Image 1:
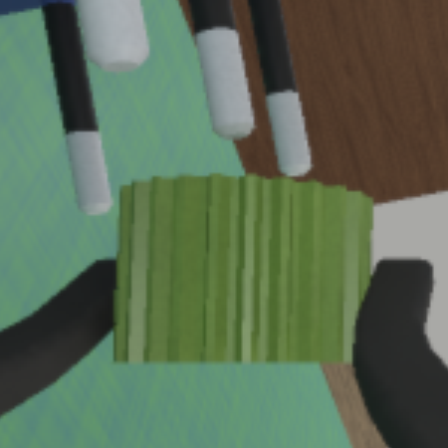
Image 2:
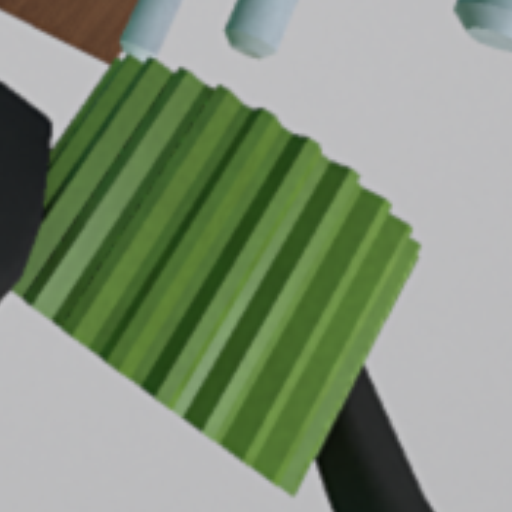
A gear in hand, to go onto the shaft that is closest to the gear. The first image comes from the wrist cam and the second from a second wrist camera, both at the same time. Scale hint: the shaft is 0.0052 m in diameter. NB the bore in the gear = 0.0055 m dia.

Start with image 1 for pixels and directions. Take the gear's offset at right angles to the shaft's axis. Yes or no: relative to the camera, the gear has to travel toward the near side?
No
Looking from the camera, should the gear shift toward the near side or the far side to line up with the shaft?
Far side
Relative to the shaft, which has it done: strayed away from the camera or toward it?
toward
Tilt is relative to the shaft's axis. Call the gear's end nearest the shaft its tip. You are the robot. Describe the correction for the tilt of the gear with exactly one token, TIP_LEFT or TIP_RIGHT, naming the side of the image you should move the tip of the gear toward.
TIP_LEFT
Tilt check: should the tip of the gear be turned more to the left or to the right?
left
